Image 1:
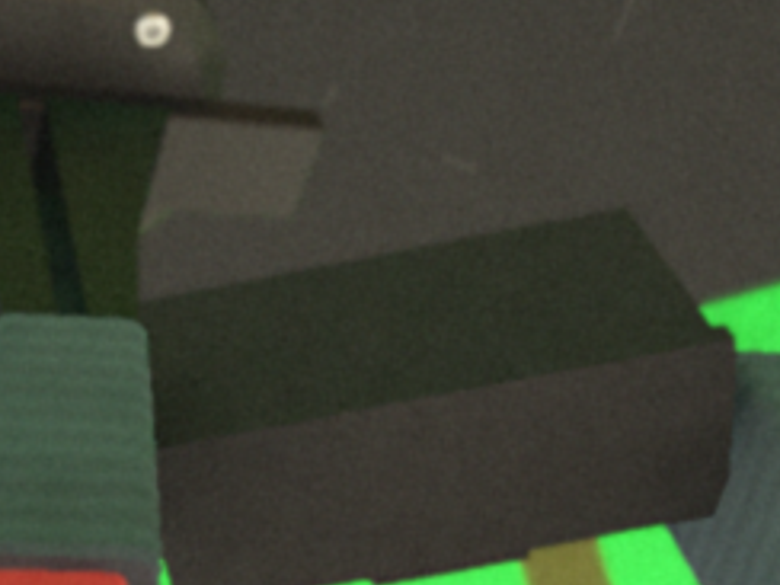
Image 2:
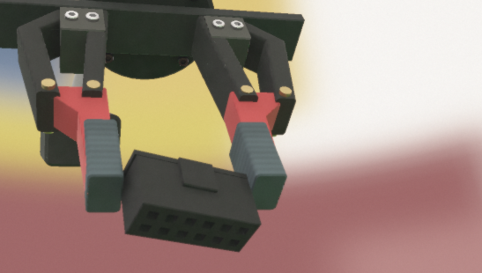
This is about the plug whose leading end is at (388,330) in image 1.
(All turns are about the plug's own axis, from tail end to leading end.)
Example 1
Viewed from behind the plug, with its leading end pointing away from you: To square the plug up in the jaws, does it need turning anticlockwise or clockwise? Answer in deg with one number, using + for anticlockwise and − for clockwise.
-16
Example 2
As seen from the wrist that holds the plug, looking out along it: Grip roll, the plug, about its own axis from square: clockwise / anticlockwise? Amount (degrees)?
Anticlockwise, 16°
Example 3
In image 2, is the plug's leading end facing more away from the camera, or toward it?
Toward
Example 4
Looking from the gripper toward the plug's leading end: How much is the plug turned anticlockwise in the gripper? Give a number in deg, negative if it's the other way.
16
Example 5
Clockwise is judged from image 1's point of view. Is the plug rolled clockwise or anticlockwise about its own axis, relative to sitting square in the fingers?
Anticlockwise
